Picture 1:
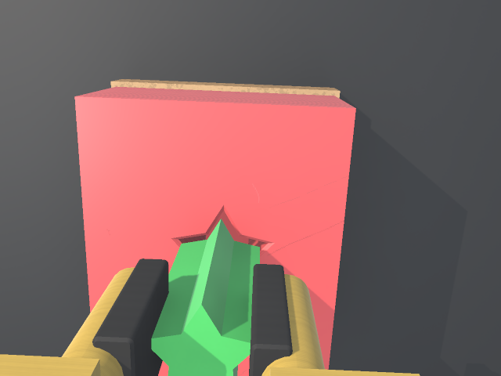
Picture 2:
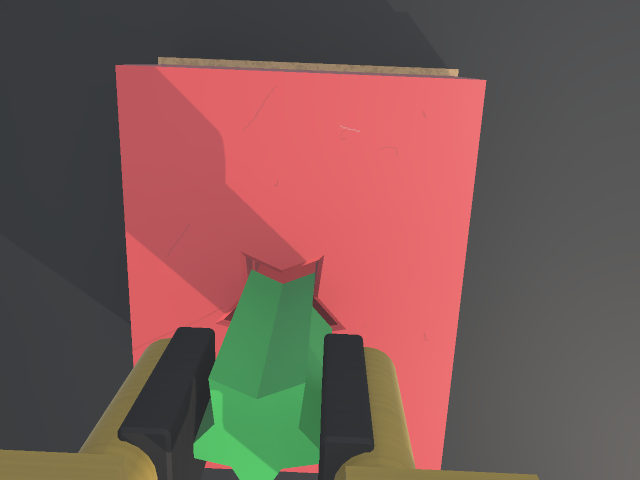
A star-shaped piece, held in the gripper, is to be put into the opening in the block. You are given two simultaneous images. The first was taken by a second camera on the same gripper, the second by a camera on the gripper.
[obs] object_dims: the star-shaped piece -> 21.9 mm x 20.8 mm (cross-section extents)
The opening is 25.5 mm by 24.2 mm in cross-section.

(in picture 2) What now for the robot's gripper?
It's lined up and straight, so push it straight in.
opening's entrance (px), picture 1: (222, 256)
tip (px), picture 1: (220, 257)
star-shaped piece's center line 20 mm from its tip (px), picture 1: (213, 293)
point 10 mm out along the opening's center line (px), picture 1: (219, 272)
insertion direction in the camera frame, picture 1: [0.02, -0.29, 0.96]
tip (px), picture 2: (282, 311)
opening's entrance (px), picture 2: (280, 306)
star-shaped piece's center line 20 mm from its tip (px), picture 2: (273, 355)
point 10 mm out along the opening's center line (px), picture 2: (276, 326)
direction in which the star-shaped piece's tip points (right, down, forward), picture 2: [0.02, -0.29, 0.96]
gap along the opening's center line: 1.6 mm
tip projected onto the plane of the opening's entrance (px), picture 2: (283, 308)
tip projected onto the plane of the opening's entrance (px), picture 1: (220, 254)

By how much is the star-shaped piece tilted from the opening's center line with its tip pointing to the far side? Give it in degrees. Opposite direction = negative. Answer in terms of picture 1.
0
